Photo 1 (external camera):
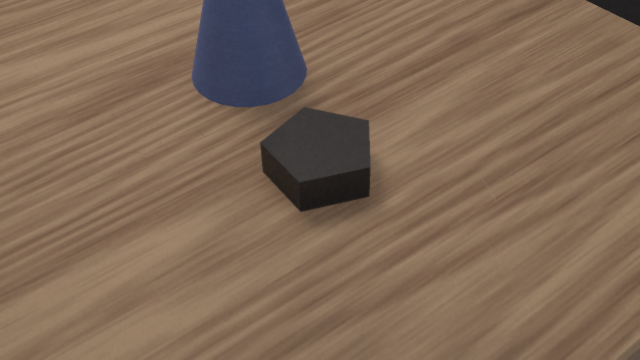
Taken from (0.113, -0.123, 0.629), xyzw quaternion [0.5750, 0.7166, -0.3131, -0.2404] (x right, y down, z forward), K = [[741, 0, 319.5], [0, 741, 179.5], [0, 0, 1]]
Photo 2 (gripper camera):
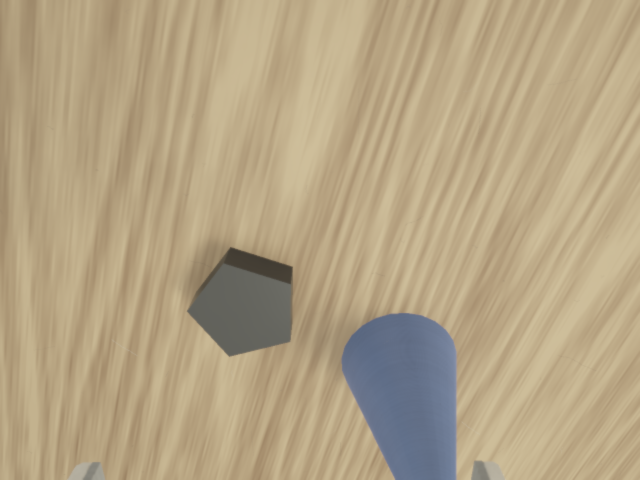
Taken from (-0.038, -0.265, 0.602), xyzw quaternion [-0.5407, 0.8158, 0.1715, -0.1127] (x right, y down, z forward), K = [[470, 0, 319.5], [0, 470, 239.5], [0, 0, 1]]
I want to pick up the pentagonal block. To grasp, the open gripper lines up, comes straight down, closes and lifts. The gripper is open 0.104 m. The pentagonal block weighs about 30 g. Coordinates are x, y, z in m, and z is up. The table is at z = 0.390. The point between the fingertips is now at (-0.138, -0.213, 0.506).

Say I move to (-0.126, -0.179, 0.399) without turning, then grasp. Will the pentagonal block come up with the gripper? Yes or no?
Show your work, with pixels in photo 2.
Open fingertips: (123, 288) and (334, 287)
Their height above the table: 0.009 m
Way in: clear.
The fingers overlap it by 0.009 m from their tips.
Width at the pads: 0.044 m
Once gripped, the pads press on it about 20° from head-on.
Weight: about 30 g
Center of mass: (246, 302), 0.009 m horizontally from the middle of where it's gripped
The pads can hold that.
Answer: Yes
